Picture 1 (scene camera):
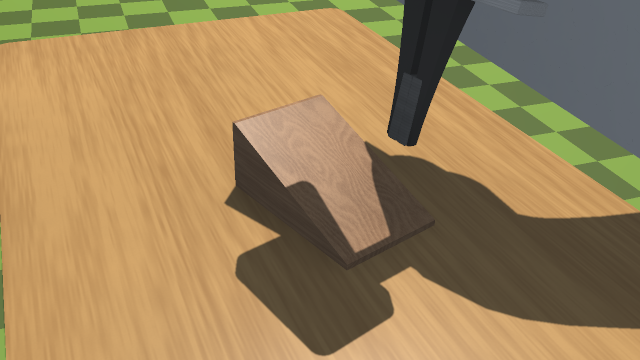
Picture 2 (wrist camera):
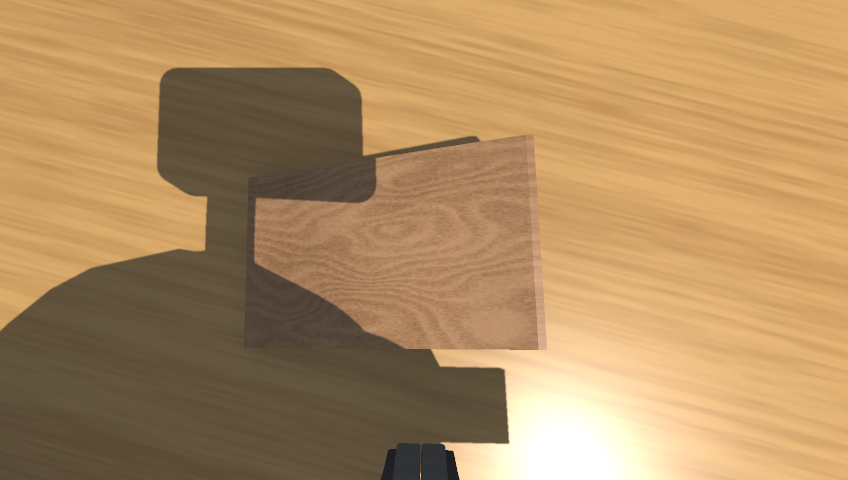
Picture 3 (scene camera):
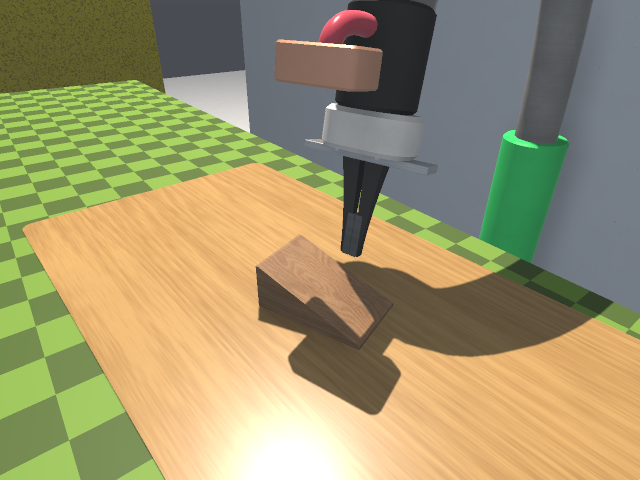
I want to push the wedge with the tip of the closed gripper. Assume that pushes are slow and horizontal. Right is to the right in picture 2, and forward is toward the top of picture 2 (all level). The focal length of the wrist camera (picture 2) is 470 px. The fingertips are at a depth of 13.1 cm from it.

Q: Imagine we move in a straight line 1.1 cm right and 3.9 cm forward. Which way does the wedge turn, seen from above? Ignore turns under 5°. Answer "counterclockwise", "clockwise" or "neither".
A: counterclockwise
